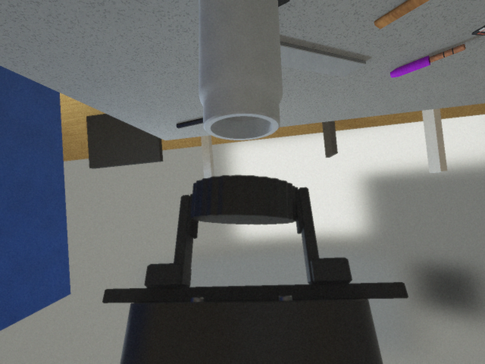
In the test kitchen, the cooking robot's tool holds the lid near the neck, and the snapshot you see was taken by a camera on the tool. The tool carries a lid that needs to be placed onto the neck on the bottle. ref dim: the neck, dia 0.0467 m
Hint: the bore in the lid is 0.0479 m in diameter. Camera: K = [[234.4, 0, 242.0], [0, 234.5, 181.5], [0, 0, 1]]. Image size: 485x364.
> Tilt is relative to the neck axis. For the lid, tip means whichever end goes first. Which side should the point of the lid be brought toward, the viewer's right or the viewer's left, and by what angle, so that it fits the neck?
The viewer's left, 3.0°
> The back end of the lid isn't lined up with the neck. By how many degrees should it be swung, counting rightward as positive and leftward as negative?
+3.0°
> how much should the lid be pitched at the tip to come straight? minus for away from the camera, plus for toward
+6.8°
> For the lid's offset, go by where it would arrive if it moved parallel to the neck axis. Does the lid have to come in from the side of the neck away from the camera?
No
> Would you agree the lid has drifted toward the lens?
Yes
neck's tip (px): (241, 128)
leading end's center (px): (243, 188)
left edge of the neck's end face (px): (205, 130)
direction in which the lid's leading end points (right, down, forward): [0.03, -0.97, 0.25]
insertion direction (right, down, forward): [-0.03, -0.99, 0.13]
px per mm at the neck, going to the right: 1.6
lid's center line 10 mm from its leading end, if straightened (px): (244, 207)
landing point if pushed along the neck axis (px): (242, 119)
